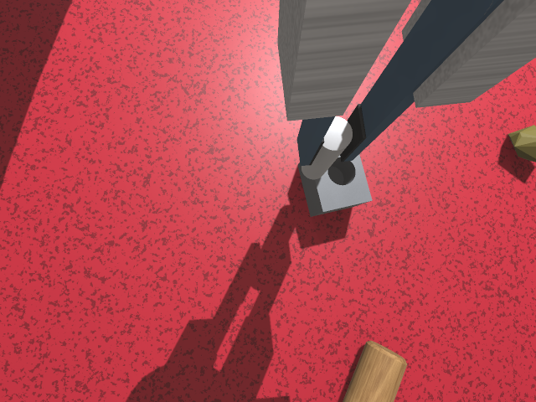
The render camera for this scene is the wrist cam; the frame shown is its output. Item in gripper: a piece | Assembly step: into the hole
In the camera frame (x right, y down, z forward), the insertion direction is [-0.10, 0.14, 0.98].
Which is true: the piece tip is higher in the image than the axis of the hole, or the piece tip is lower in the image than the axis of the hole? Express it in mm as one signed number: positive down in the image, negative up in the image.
0
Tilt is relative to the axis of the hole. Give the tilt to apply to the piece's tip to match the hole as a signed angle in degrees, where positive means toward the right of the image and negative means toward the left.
-6°
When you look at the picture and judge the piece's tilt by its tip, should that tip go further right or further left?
The tip should go further left.
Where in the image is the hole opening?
[341, 171]
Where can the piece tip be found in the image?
[313, 167]
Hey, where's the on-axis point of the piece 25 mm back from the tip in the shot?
[321, 155]
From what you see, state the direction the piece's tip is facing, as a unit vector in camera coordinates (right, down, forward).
[-0.01, 0.13, 0.99]
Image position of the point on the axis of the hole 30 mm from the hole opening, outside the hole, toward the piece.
[362, 156]
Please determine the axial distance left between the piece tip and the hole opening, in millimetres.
5
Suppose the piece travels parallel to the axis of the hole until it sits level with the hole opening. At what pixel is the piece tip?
[311, 169]
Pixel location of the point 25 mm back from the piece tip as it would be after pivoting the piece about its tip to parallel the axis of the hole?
[325, 154]
